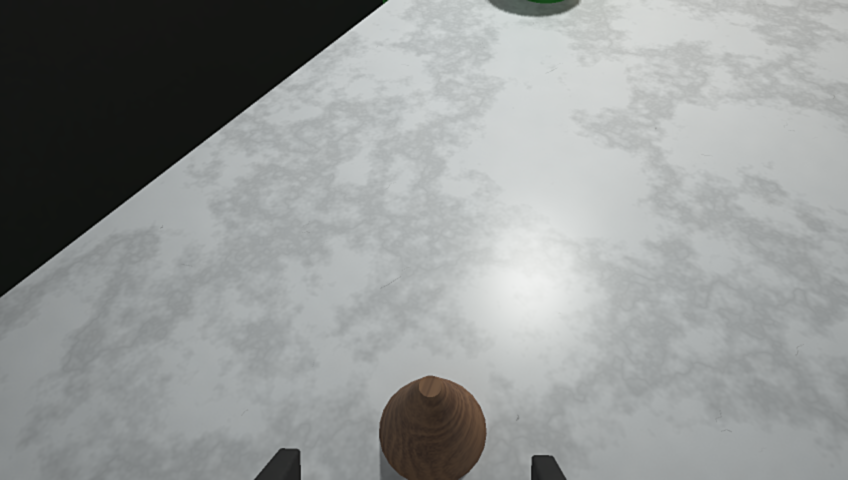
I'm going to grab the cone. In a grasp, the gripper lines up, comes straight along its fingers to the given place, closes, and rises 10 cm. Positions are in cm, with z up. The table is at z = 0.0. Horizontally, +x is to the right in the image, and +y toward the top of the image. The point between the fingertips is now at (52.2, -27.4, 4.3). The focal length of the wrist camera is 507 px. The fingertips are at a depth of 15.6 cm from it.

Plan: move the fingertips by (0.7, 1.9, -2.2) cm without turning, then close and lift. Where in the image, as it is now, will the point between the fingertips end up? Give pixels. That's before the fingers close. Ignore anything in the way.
(436, 432)

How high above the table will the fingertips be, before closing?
2.1 cm

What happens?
It slips out of the fingers as they lift.

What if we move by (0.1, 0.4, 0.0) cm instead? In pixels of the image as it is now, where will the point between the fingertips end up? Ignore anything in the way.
(417, 458)

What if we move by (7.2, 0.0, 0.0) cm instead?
(652, 468)

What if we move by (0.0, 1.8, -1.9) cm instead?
(417, 434)

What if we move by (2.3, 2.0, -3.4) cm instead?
(479, 441)
